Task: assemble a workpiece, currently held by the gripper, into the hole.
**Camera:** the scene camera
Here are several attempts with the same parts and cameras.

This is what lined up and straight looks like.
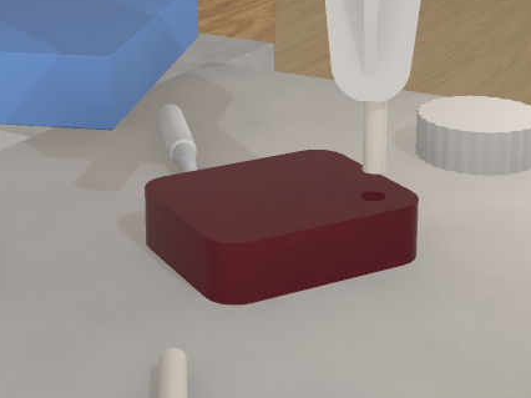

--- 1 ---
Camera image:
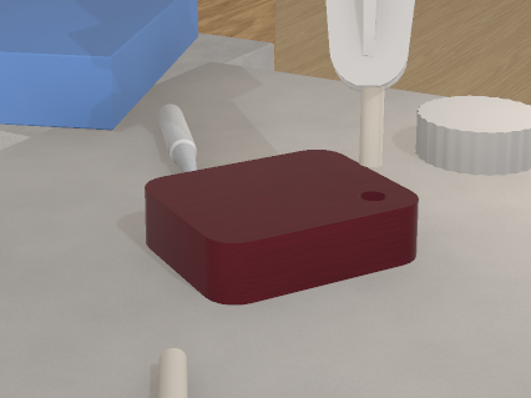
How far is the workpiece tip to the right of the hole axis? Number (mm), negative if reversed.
-1.0

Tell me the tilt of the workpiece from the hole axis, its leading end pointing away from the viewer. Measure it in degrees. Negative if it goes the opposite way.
0.1

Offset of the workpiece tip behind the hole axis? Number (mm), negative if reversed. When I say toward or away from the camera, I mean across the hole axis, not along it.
3.9

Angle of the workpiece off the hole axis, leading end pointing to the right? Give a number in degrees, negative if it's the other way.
-0.3
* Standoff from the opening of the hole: 8.3 mm

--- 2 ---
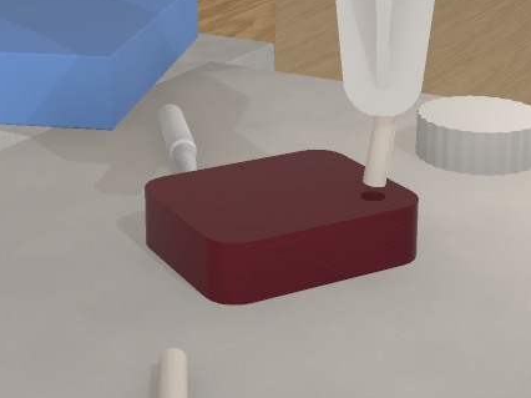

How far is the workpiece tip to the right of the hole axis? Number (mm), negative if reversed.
0.2

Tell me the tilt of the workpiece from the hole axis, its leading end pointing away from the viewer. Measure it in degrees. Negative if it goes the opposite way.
0.7

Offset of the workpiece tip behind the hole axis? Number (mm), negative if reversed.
1.4

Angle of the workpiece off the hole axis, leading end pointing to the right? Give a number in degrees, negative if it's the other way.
-8.1
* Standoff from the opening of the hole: 3.5 mm

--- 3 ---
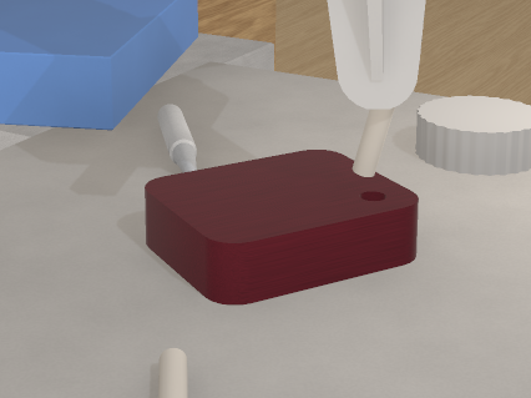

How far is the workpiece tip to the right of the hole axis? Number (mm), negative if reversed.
-2.8

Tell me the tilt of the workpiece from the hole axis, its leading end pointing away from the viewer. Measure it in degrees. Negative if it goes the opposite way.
7.9

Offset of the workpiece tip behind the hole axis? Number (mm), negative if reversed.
0.3

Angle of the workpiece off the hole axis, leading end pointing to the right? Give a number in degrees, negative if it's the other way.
-13.6
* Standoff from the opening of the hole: 7.2 mm

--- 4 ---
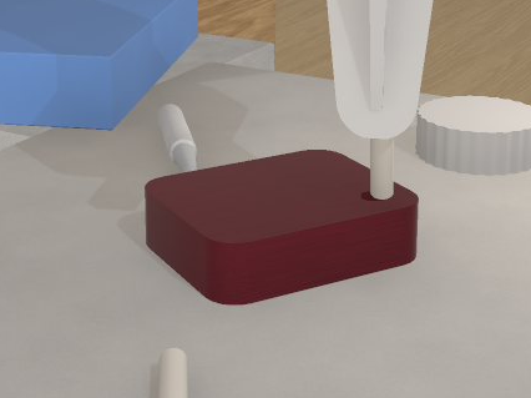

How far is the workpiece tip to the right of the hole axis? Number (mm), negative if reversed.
2.4

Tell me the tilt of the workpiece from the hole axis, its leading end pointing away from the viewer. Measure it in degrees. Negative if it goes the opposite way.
18.3

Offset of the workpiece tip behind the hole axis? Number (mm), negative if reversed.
0.4

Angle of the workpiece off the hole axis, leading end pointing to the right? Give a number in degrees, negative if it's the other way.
1.1
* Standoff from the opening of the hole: 1.2 mm

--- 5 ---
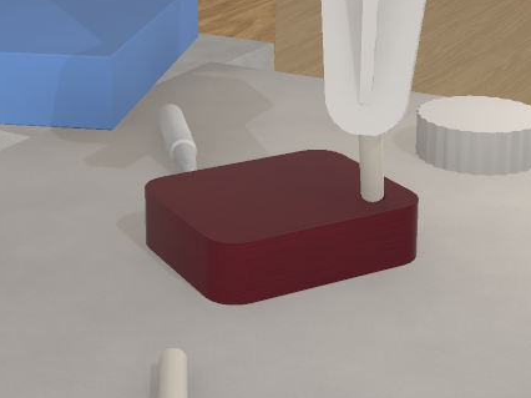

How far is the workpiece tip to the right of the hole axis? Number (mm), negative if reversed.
-0.1

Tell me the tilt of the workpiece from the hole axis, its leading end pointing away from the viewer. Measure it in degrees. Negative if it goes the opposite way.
22.8

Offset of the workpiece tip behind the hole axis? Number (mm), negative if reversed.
-1.7

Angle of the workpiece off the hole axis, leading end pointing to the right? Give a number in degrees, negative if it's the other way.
2.7
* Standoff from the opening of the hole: 1.4 mm

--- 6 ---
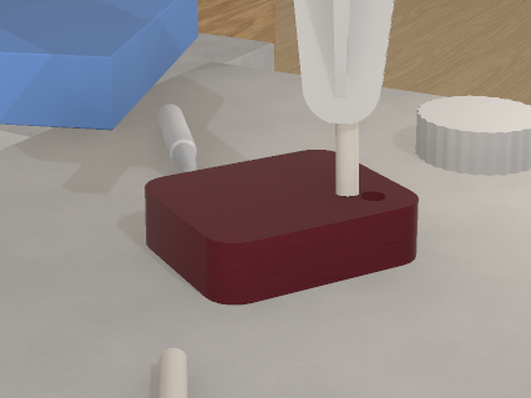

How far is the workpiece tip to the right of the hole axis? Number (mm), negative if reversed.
-7.1

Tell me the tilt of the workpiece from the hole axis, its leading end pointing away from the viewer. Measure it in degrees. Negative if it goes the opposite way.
-8.3

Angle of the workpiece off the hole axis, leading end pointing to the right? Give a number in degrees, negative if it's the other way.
1.8
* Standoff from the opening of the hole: 0.6 mm

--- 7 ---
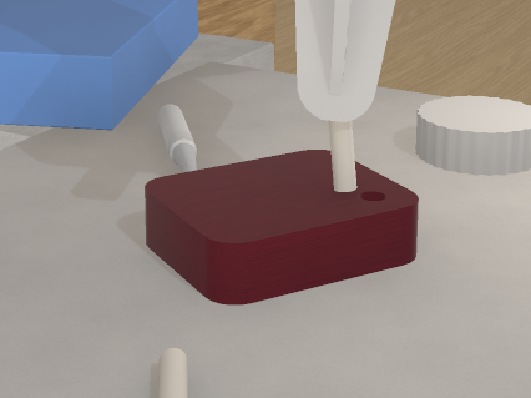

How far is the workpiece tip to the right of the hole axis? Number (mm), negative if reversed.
-7.7

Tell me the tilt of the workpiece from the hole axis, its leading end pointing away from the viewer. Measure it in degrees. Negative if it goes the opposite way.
-1.8

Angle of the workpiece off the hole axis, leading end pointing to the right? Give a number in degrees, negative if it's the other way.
5.5
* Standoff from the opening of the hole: 2.0 mm
